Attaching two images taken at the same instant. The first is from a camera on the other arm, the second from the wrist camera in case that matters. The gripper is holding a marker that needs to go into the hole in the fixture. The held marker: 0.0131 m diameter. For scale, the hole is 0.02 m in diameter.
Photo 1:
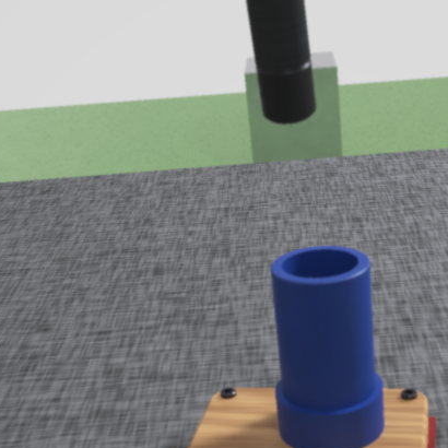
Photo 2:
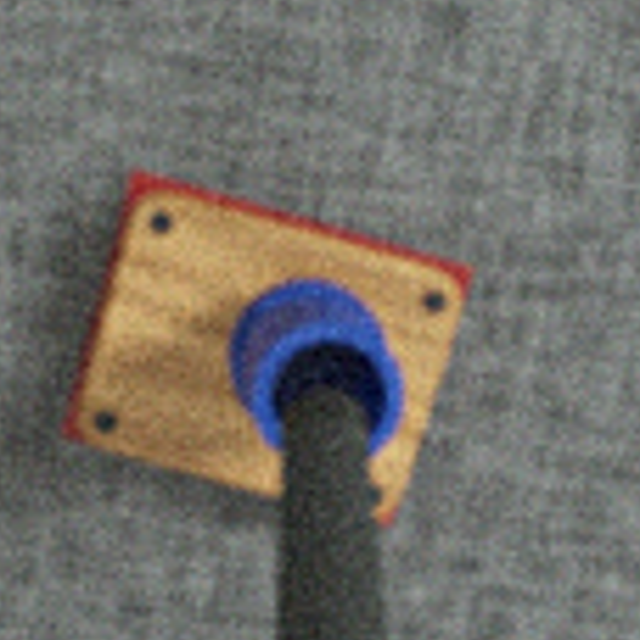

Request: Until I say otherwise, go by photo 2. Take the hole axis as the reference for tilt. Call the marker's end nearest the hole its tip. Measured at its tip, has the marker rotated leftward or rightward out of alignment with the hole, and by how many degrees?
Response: Rightward, 4°
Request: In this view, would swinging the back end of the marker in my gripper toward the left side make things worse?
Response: Yes
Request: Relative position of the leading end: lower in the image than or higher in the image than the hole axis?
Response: higher
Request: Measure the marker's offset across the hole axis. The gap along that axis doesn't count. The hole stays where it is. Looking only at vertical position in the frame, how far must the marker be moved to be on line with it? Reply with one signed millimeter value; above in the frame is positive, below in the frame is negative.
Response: -2 mm
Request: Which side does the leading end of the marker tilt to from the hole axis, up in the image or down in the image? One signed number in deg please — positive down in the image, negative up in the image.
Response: -11
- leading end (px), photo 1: [290, 114]
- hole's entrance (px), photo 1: [320, 263]
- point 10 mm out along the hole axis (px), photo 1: [317, 226]
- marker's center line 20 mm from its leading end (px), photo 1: [279, 33]
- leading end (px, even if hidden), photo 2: [323, 429]
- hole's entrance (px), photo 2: [328, 398]
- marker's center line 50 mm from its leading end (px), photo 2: [330, 582]
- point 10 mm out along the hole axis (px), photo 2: [334, 408]
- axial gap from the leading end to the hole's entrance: 39 mm
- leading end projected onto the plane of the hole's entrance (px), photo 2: [302, 386]
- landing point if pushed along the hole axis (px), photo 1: [301, 262]
